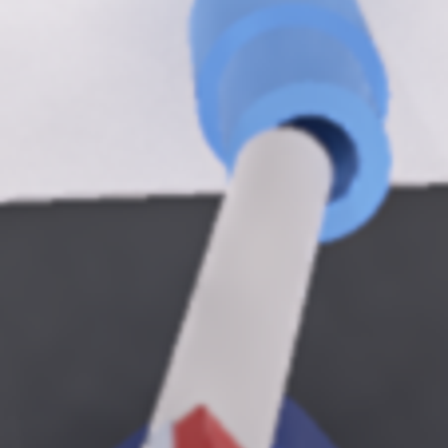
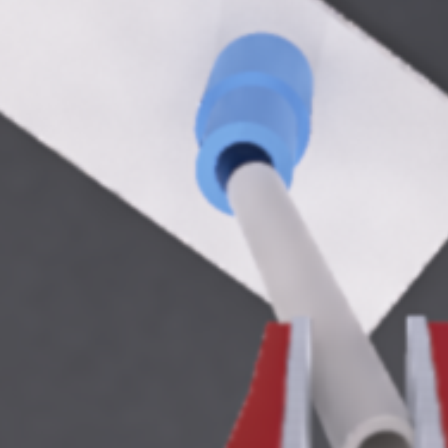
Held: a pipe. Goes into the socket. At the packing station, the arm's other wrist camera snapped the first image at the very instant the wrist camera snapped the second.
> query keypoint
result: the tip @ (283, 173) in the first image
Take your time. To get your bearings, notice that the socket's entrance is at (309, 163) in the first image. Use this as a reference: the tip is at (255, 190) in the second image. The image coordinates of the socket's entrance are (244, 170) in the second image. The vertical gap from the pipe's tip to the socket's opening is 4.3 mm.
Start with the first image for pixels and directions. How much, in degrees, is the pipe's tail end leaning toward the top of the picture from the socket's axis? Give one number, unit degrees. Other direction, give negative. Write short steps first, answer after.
Tip at (283, 173)
30 mm back along its center line: (243, 317)
If it were straight, that would be at (305, 277)
The difference has a component of 42.6 px toward the bottom of the picture
At about 13.01 px/mm, that's 42.6 / 13.01 = 3.3 mm
Its tail end leans asin(3.3 / 30) = 6° that way, so its tip points toward the top of the picture
Answer: -6
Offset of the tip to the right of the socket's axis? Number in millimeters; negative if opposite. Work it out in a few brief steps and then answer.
Tip at (283, 173), socket at (309, 163)
Gap along the axis ≈ 4.3 mm
Pushed straight in, it lands at (280, 161)
Its miss has a component of 28.9 px left
Scale that way ≈ 11.76 px/mm
Offset = 28.9 / 11.76 = 2.5 mm
Answer: -2.5
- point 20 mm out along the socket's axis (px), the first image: (325, 226)
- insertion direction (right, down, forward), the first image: [0.00, -0.30, 0.95]
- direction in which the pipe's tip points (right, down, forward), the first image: [0.15, -0.40, 0.90]
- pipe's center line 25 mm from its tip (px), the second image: (282, 247)
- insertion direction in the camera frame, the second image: [0.00, -0.30, 0.95]
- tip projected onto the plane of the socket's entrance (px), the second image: (256, 182)
